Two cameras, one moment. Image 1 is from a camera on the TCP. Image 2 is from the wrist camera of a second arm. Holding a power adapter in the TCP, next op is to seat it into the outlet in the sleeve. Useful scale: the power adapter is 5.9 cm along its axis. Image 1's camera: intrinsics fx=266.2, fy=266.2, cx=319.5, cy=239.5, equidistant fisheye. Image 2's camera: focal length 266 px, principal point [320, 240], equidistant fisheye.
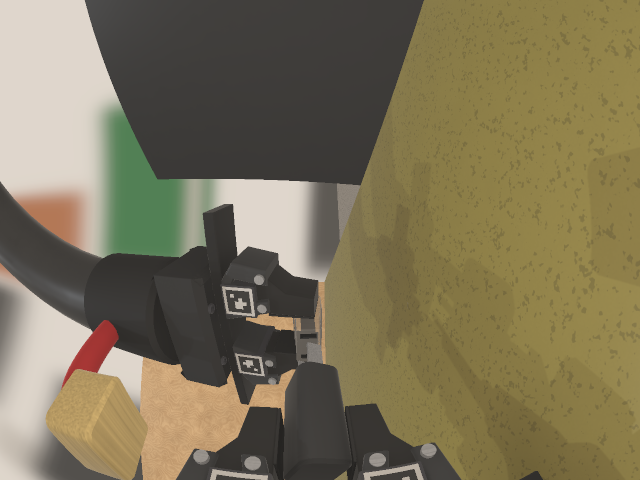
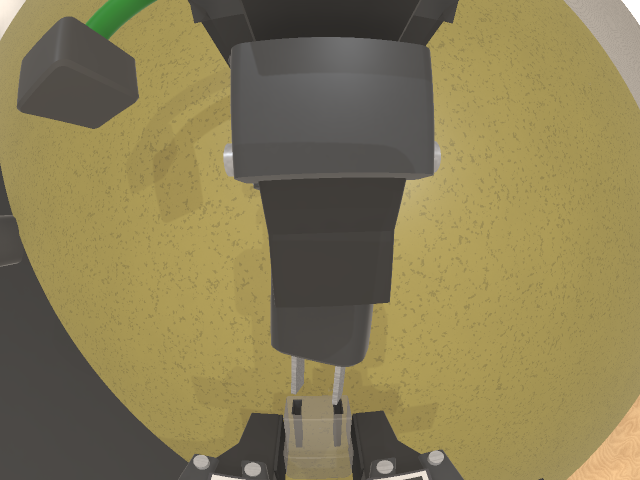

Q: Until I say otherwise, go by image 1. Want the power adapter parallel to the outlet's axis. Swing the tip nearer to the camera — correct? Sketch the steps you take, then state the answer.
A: If it were straight, the power adapter would be seen about 41° from end-on
It's seen about 45° from end-on
Its rear end leans 45 - 41 = 4° further from the camera, so its tip points nearer to the camera
Answer: no

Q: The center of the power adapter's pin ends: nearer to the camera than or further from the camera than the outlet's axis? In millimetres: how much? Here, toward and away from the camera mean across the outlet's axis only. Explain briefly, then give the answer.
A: Image 1: tip at [309, 353], outlet at [308, 346]
Image 2: tip at [317, 394], outlet at [317, 406]
Let g be the gap along the axis, d the offset away from image 1's camera, and s the offset to the right in image 1
s ≈ 0.0 mm
In image 1 it looks 3.3 mm out along the axis: 0.64 g + 0.77 d = 3.3
In image 2 it looks -0.1 mm across the axis (right is positive): 1.0 d - 0.01 s = -0.1
Solving: g = 5.3 mm, d = -0.1 mm
Answer: nearer, 0.1 mm

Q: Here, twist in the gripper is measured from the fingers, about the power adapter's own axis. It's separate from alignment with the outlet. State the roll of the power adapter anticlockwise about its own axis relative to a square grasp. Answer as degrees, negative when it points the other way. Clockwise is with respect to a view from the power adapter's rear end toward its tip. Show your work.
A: Across its tip, its midline runs from [302, 352] to [315, 355]
Square in the fingers, that would run from [302, 353] to [315, 353]
So it's rolled about 21° clockwise
Answer: -21

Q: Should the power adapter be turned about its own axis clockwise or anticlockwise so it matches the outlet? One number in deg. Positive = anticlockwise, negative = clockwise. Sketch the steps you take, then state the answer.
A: Across its tip, its midline runs from [302, 352] to [315, 355]
Matched to the outlet, that would run from [302, 353] to [315, 353]
So it's rolled about 21° clockwise
Answer: 21

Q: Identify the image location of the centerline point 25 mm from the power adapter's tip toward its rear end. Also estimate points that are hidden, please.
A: [311, 396]

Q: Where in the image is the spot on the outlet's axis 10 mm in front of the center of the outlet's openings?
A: [309, 360]

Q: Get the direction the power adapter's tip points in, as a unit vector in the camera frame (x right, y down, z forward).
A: [-0.07, -0.35, 0.93]

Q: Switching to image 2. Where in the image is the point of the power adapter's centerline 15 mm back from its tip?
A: [319, 353]

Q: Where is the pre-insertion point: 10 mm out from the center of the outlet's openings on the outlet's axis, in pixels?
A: [316, 382]

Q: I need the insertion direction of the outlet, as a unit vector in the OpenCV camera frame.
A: [0.01, 1.00, 0.10]

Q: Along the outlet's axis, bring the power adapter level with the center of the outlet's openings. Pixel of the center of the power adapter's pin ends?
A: [317, 406]

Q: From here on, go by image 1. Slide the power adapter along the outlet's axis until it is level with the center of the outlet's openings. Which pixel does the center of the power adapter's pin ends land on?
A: [308, 346]

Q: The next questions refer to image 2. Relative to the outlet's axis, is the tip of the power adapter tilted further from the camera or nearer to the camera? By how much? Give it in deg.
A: 0 deg
